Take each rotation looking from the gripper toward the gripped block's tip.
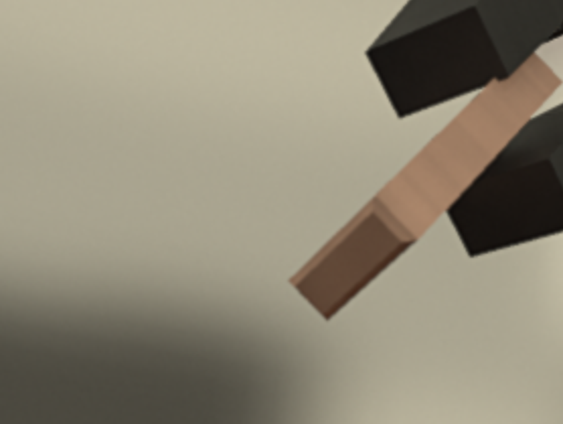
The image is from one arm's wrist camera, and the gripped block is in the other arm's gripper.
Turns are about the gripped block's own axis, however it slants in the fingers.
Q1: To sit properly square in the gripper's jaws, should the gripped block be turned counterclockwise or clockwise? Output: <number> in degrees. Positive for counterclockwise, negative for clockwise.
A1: +21
